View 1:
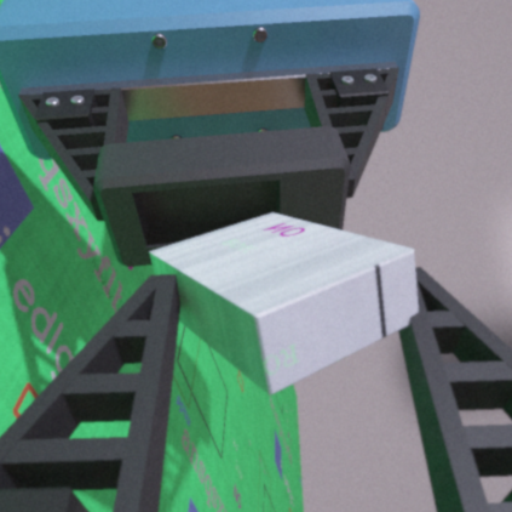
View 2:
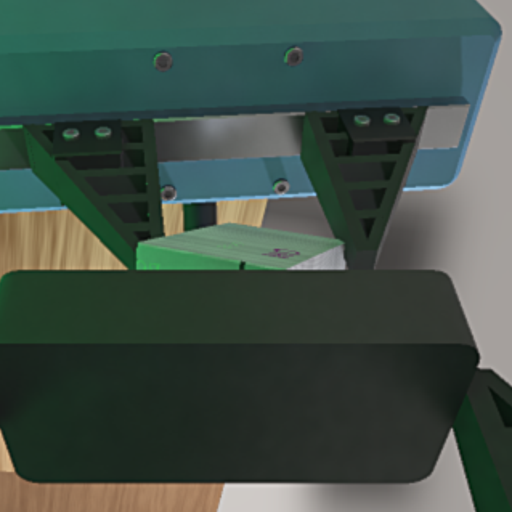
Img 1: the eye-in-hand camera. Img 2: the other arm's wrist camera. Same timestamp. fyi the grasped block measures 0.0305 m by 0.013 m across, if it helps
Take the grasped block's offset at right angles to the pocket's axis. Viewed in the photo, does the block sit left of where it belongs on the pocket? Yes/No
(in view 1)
No
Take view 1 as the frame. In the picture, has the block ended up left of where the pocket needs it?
No
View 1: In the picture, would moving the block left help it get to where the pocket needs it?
Yes
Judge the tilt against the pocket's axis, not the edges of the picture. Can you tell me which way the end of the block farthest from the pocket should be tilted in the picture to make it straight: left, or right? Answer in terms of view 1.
Left
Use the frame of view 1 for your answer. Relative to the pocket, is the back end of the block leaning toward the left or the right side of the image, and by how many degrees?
Toward the right side, 24 degrees
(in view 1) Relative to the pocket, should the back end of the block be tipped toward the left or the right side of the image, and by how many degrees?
Toward the left side, 24 degrees
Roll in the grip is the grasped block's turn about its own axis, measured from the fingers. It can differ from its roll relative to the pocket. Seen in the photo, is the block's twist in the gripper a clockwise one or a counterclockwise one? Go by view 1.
It's a counterclockwise twist.
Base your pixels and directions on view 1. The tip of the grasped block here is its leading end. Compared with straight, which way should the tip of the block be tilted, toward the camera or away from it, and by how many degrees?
Toward the camera, 31°
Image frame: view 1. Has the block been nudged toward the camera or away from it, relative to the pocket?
Toward it
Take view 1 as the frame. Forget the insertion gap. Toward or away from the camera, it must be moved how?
Away from the camera
